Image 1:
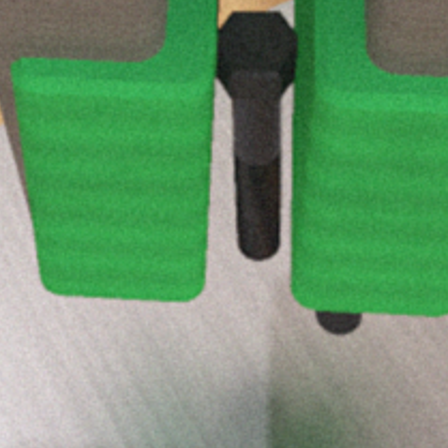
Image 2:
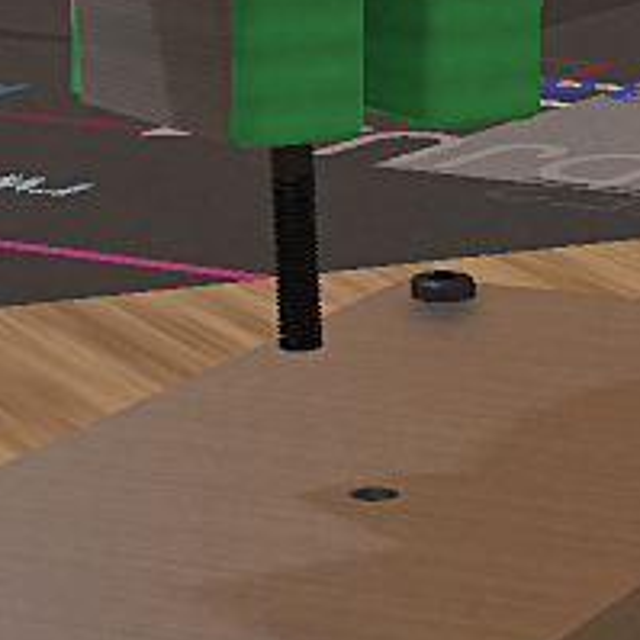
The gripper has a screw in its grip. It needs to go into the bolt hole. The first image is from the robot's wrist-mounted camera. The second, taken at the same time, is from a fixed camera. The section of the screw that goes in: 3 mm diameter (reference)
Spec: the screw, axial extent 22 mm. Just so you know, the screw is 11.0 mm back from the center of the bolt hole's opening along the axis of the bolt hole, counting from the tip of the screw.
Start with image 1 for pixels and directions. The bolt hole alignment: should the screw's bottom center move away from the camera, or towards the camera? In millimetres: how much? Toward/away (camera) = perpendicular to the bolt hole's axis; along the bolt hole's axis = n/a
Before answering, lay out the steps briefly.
Image 1: bottom at (258, 242), bolt hole at (338, 313)
Image 2: bottom at (300, 347), bolt hole at (373, 494)
Let g be the gap along the axis, d the offset away from image 1's camera, and s the offset to the right in image 1
s ≈ -5.8 mm
In image 1 it looks 3.7 mm out along the axis: 0.47 g + 0.88 d + 0.05 s = 3.7
In image 2 it looks 9.5 mm out along the axis: 0.96 g + 0.24 d + 0.13 s = 9.5
Solving: g = 11.0 mm, d = -1.4 mm
Answer: 1.4 mm away
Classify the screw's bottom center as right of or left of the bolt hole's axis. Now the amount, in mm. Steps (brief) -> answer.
Bottom at (258, 242), bolt hole at (338, 313)
Gap along the axis ≈ 11.0 mm
Pushed straight in, it lands at (255, 320)
Its miss has a component of 82.5 px left
Scale that way ≈ 14.14 px/mm
Offset = 82.5 / 14.14 = 5.8 mm
Answer: 5.8 mm left
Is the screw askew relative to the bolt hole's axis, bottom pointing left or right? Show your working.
Bottom at (258, 242)
20 mm back along its center line: (255, 61)
If it were straight, that would be at (267, 61)
The difference has a component of 11.3 px left
At about 18.01 px/mm, that's 11.3 / 18.01 = 0.6 mm
Its top leans asin(0.6 / 20) = 2° that way, so its bottom points right
Answer: right
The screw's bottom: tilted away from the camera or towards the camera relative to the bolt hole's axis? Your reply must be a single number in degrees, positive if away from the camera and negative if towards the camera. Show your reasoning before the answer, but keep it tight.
If it were straight, the screw would be seen about 30° from end-on
It's seen about 30° from end-on
Its top leans 30 - 30 = 0°
Answer: 0
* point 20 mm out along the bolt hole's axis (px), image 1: (359, 161)
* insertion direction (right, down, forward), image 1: [0.04, 0.62, 0.79]
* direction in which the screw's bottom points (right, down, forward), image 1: [0.07, 0.62, 0.78]
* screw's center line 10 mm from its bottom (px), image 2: (293, 197)
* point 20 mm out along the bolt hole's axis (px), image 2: (368, 198)
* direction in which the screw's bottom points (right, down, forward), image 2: [0.06, 0.99, 0.15]
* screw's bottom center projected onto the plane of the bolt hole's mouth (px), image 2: (304, 510)
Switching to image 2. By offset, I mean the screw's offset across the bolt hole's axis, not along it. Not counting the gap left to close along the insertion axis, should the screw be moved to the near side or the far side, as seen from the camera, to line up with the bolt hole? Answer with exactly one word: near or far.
far
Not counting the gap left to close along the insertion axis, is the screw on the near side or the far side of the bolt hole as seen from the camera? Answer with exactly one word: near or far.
near
